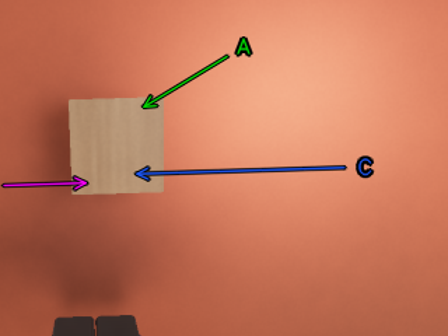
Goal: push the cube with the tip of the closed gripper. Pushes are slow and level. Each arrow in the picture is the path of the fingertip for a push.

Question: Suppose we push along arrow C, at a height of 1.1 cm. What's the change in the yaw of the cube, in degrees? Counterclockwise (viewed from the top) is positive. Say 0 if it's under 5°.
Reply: -38
